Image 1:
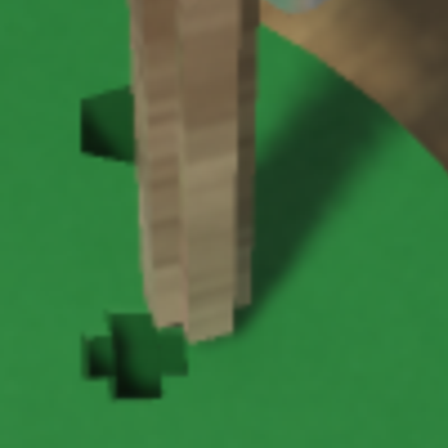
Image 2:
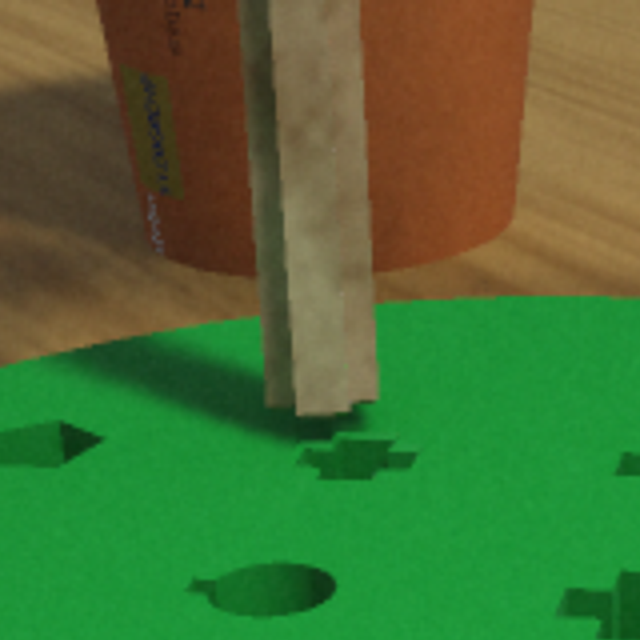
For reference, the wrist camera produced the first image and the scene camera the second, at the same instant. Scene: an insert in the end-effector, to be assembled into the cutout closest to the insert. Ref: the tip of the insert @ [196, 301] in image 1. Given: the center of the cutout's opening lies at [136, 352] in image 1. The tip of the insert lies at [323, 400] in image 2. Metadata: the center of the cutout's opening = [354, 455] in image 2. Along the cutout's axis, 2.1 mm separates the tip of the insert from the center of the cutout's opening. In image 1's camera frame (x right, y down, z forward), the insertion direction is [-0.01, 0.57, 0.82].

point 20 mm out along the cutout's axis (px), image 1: [128, 217]
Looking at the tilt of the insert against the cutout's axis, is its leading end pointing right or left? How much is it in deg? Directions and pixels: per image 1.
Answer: 0 degrees
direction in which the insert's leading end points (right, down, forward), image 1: [-0.01, 0.57, 0.82]
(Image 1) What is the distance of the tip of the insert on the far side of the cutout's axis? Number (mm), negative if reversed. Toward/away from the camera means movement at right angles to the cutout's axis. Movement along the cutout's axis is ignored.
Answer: 3.6
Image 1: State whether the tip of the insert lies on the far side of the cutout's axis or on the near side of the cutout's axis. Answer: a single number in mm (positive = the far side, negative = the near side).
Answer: 3.6
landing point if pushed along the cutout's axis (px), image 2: [324, 427]
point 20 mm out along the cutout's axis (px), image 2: [338, 183]
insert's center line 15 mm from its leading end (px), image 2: [310, 200]
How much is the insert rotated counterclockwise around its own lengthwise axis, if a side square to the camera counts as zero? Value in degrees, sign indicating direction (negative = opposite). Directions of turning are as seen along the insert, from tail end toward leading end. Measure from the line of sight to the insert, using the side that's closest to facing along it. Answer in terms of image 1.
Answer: 17
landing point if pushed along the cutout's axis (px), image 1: [196, 314]
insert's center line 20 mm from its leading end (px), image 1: [195, 160]
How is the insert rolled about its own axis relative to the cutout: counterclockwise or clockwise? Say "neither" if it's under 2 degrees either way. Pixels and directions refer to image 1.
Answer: counterclockwise
